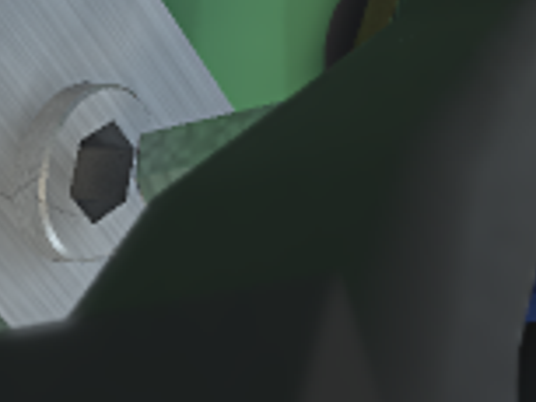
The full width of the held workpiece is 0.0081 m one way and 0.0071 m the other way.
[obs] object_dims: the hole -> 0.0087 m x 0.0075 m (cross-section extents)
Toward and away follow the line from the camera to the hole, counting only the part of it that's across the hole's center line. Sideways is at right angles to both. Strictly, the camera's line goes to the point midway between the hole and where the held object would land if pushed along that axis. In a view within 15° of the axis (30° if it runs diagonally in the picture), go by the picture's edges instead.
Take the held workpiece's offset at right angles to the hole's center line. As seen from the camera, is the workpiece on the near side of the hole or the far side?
far
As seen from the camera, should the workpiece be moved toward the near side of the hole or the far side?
near
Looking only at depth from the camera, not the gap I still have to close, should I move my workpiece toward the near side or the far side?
Toward the near side.
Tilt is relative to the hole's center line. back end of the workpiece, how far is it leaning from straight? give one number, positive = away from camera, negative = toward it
+14°
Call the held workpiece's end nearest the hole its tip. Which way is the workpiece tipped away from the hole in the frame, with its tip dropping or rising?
dropping
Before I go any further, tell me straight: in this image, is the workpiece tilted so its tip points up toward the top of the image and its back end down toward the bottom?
No
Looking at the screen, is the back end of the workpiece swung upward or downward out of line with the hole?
upward
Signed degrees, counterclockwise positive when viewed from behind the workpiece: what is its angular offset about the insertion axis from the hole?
-17
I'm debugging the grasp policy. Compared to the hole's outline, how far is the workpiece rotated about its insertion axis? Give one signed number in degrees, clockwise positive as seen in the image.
17°
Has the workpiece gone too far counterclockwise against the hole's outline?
No
